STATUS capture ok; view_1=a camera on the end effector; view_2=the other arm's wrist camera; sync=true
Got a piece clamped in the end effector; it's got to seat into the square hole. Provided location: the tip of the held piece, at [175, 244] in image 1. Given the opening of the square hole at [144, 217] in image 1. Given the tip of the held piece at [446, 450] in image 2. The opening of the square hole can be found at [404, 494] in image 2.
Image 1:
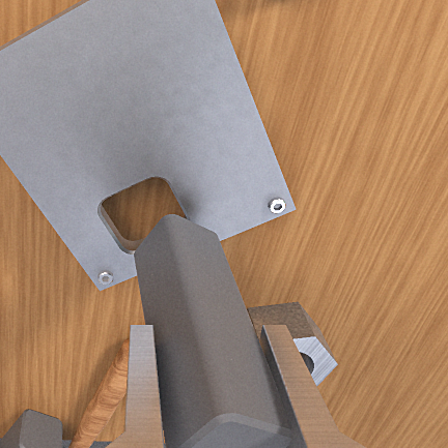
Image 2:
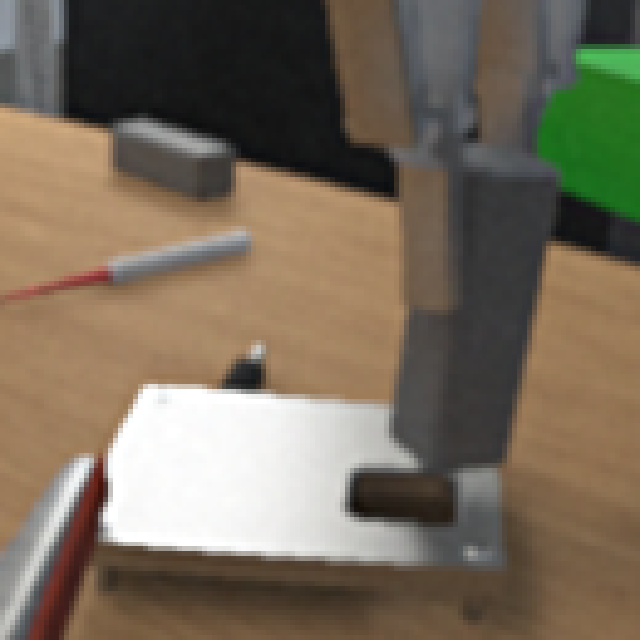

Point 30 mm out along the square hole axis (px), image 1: [152, 274]
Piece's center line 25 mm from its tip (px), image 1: [190, 299]
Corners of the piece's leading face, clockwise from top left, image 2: [387, 435], [460, 427], [505, 465], [430, 475]
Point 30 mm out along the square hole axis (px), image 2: [412, 376]
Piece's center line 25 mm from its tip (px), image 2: [463, 351]
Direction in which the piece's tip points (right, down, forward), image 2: [-0.14, 0.91, 0.39]
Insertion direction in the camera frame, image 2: [-0.06, 0.91, 0.41]
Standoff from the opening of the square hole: 9.1 mm
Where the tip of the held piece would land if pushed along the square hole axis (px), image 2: [443, 484]
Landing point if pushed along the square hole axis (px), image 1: [171, 229]

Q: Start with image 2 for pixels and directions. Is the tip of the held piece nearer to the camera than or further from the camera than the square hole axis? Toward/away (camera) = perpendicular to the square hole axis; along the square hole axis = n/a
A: Further

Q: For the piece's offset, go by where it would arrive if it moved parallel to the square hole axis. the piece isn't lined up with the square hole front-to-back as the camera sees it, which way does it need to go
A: forward, toward the camera

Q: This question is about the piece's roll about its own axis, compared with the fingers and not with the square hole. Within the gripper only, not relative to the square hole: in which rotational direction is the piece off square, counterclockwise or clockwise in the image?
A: Clockwise

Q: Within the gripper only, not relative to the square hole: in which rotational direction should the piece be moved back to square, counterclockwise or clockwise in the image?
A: Counterclockwise

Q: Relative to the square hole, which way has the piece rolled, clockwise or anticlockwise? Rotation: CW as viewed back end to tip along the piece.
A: Anticlockwise

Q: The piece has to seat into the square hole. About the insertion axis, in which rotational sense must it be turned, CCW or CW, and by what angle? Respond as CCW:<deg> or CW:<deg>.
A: CW:31

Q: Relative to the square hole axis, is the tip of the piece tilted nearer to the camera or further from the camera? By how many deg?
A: 1 deg nearer

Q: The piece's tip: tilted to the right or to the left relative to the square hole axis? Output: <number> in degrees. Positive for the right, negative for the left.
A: -5

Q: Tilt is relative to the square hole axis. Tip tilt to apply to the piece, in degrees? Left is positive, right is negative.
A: -5°

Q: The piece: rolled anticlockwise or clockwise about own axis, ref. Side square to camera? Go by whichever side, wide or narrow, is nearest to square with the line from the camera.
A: Anticlockwise

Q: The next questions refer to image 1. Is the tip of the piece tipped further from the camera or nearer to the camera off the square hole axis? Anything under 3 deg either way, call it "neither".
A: Nearer
